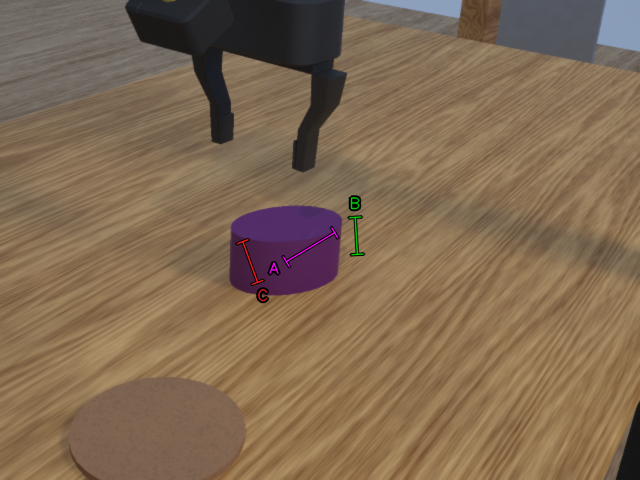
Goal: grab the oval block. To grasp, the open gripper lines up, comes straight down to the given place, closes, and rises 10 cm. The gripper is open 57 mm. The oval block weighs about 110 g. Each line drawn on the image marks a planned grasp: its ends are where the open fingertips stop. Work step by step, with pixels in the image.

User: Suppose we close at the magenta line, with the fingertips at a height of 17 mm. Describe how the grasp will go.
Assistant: Open fingertips: [286, 261] and [334, 232]
Way in: a finger hits the oval block at [279, 230].
Answer: A finger hits the oval block on the way in.
